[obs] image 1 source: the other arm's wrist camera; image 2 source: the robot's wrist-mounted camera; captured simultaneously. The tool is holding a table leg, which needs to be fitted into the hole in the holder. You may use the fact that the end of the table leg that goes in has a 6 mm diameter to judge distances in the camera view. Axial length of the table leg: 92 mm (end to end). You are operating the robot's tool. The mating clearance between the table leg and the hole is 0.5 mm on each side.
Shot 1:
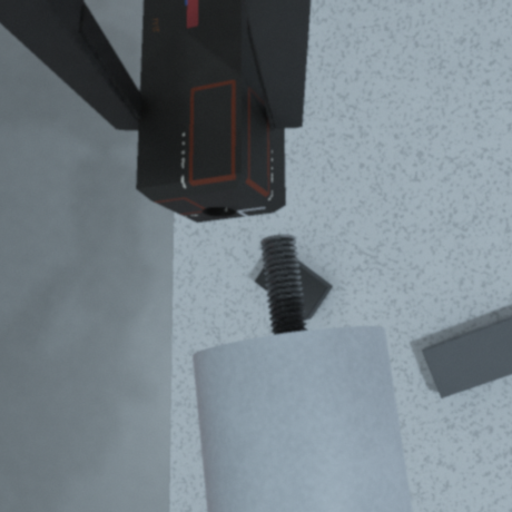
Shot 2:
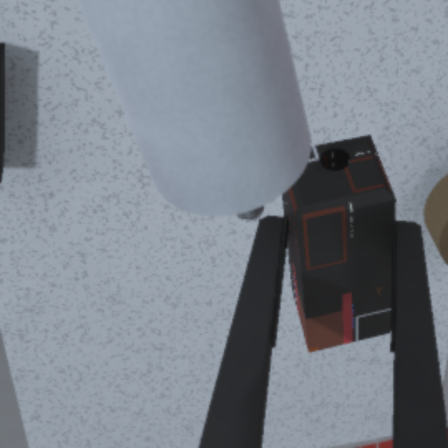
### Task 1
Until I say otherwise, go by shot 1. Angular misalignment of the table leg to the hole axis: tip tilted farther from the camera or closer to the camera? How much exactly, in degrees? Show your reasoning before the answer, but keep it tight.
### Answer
Tip at (278, 239)
30 mm back along its center line: (301, 427)
If it were straight, that would be at (280, 429)
The difference has a component of 0.6 px closer to the camera
At about 0.66 px/mm, that's 0.6 / 0.66 = 0.9 mm
Its tail end leans asin(0.9 / 30) = 2° that way, so its tip points farther from the camera
Answer: Farther, 2°

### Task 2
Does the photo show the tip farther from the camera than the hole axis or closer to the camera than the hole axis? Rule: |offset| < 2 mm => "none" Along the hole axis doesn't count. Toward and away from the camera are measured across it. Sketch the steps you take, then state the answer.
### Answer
Shot 1: tip at (278, 239), hole at (218, 211)
Shot 2: tip at (250, 210), hole at (335, 159)
Let g be the gap along the axis, d the offset away from shot 1's camera, and s the offset to the right in shot 1
s ≈ 10.7 mm
In shot 1 it looks 4.2 mm out along the axis: 0.96 g + 0.3 d - 0.01 s = 4.2
In shot 2 it looks -9.5 mm out along the axis: 0.68 g + 0.71 d + 0.18 s = -9.5
Solving: g = 13.6 mm, d = -29.1 mm
Answer: Closer

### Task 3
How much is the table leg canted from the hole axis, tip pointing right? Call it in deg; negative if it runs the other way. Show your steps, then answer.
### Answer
Tip at (278, 239)
30 mm back along its center line: (301, 427)
If it were straight, that would be at (280, 429)
The difference has a component of 20.4 px right
At about 6.58 px/mm, that's 20.4 / 6.58 = 3.1 mm
Its tail end leans asin(3.1 / 30) = 6° that way, so its tip points left
Answer: -6

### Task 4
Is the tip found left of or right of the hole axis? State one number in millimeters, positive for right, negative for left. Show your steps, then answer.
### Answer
Tip at (278, 239), hole at (218, 211)
Gap along the axis ≈ 13.4 mm
Pushed straight in, it lands at (277, 161)
Its miss has a component of 57.3 px right
Scale that way ≈ 5.34 px/mm
Offset = 57.3 / 5.34 = 10.7 mm
Answer: +10.7
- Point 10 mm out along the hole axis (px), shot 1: (218, 257)
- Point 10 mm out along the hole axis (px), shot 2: (334, 129)
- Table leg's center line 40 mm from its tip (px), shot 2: (201, 59)
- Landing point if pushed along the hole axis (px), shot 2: (256, 250)
